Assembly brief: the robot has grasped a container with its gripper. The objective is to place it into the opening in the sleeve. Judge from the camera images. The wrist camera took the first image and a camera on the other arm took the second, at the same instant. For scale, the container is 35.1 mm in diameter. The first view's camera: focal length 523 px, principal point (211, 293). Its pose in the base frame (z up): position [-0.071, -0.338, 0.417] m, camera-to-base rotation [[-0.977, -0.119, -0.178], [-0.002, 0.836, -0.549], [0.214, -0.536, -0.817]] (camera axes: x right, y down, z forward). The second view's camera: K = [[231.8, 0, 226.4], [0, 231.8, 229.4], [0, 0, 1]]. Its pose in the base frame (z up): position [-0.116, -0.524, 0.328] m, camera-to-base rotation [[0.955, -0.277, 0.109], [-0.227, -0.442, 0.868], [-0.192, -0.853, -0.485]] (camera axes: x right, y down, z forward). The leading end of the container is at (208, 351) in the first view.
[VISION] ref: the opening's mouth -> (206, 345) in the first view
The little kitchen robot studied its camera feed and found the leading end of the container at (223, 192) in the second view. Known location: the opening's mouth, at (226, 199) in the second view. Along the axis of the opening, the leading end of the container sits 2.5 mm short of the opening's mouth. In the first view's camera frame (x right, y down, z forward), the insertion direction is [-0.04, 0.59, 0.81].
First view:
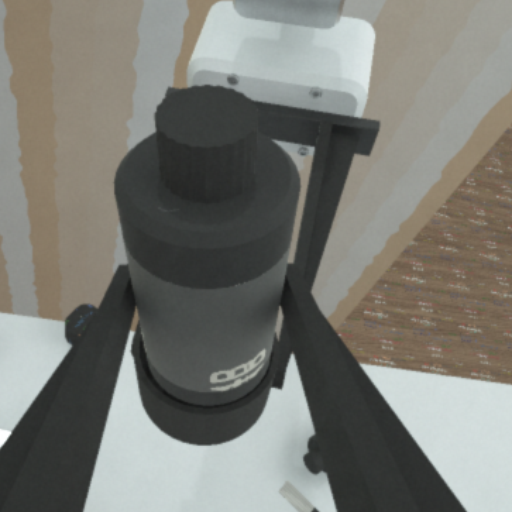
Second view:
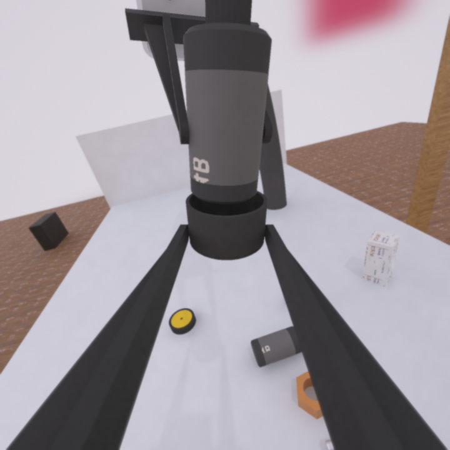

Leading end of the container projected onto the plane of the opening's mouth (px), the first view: (208, 355)
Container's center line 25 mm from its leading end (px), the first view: (208, 300)
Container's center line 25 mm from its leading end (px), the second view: (225, 143)
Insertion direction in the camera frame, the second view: [0.01, 0.87, 0.50]

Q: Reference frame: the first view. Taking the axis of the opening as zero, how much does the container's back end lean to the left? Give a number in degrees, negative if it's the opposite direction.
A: 2

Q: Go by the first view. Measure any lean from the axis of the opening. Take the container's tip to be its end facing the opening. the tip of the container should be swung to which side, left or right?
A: left
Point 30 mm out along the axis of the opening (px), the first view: (209, 284)

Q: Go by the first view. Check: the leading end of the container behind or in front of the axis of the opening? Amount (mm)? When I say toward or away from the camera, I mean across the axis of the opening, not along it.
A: In front, 3 mm

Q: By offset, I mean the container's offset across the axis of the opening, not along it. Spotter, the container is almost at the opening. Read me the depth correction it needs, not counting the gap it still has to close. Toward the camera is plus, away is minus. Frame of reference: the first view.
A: -3 mm
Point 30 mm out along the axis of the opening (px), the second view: (225, 139)
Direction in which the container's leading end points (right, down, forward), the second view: [-0.03, 0.87, 0.50]
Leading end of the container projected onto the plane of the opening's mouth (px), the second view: (224, 196)
